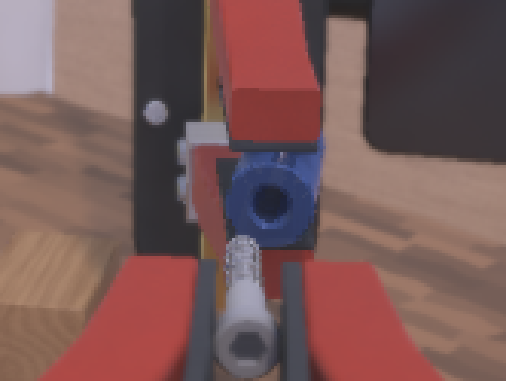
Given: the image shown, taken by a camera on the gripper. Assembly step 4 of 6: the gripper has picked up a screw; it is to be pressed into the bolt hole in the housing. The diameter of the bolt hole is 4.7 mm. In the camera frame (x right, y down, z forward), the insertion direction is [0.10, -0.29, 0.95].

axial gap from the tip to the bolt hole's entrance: 27 mm

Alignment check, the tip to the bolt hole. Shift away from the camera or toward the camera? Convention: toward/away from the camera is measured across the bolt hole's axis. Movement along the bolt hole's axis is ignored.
away
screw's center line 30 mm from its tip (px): (247, 338)

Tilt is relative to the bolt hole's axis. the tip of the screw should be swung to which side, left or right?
right

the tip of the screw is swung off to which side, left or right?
left
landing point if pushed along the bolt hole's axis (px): (262, 186)

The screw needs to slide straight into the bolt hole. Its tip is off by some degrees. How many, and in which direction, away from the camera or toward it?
5 degrees, away from the camera.

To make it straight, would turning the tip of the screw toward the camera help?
Yes
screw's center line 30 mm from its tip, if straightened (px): (210, 354)
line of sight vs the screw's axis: 15 degrees
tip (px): (242, 252)
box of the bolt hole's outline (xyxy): [251, 189, 287, 223]
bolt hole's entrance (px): (269, 206)
